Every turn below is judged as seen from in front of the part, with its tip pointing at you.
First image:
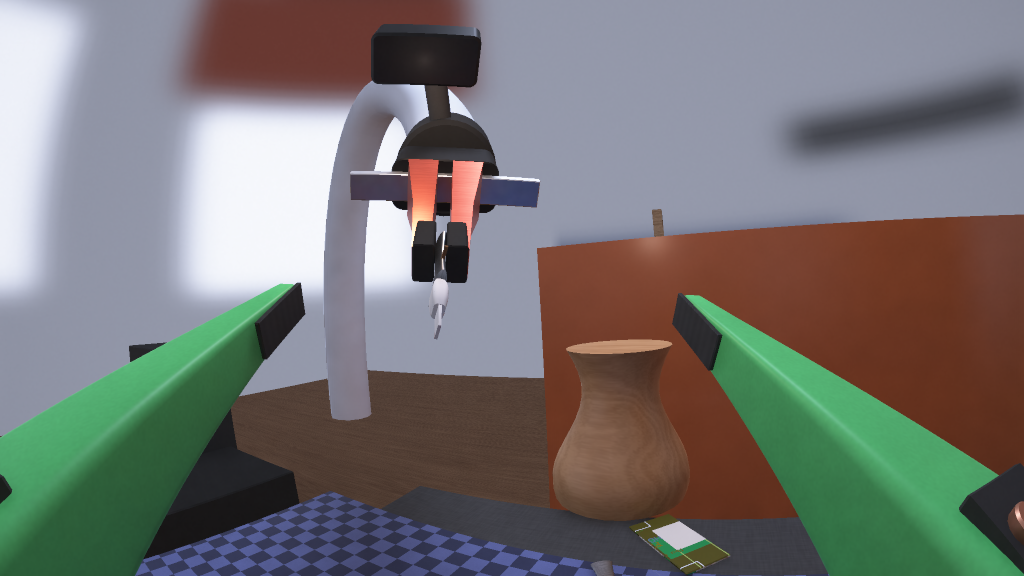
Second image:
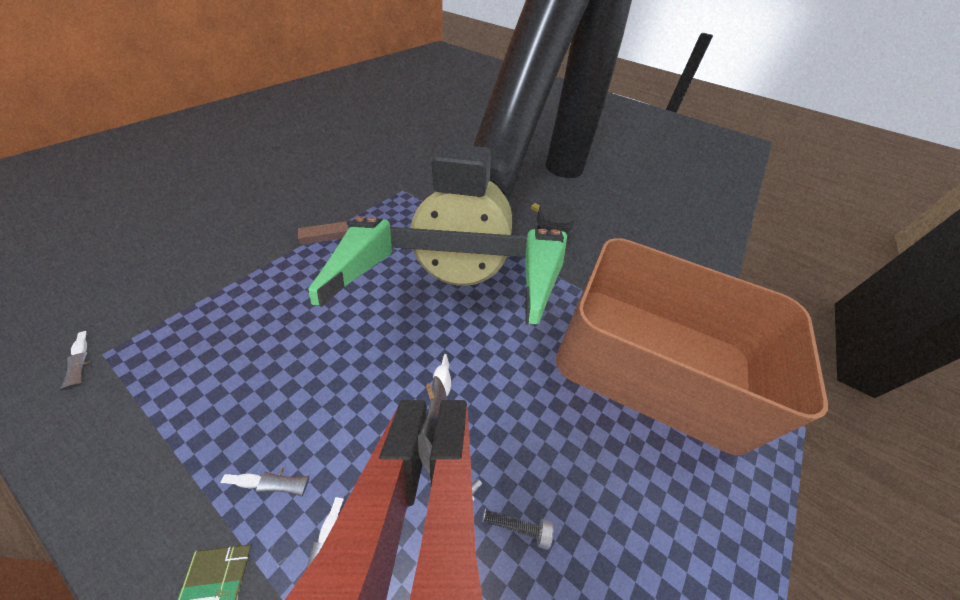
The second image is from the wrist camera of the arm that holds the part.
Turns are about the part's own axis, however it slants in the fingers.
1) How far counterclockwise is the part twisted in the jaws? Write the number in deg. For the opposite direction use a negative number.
-12.4

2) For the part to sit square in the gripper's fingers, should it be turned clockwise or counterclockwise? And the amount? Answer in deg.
counterclockwise, 12.4 deg
